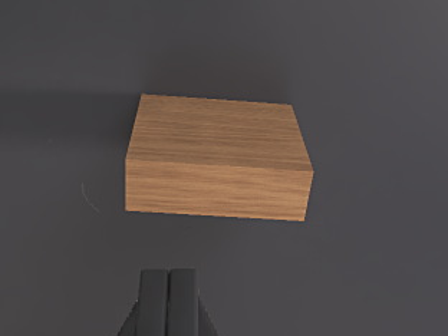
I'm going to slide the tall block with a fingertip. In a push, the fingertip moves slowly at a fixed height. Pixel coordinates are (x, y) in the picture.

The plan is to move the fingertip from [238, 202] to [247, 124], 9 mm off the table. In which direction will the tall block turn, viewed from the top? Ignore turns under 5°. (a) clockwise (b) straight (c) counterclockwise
c
